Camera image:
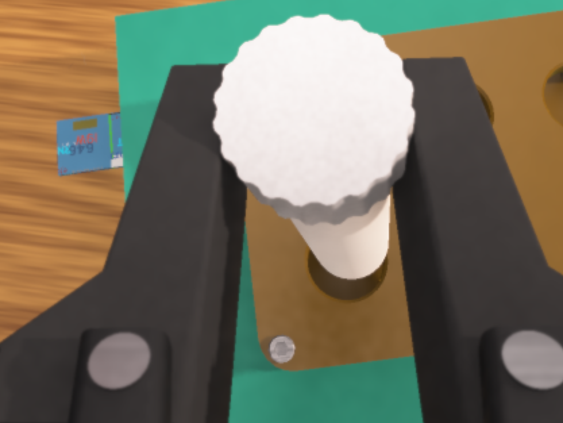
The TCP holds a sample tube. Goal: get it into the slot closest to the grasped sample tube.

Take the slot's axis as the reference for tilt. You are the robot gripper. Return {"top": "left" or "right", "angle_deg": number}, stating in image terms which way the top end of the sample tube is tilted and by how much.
{"top": "left", "angle_deg": 4}

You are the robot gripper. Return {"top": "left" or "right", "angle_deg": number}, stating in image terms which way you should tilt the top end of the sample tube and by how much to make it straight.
{"top": "right", "angle_deg": 4}

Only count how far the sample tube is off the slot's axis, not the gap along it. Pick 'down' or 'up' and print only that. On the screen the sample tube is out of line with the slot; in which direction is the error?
up

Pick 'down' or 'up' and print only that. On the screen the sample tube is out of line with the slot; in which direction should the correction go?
down

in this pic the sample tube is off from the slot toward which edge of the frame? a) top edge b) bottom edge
a
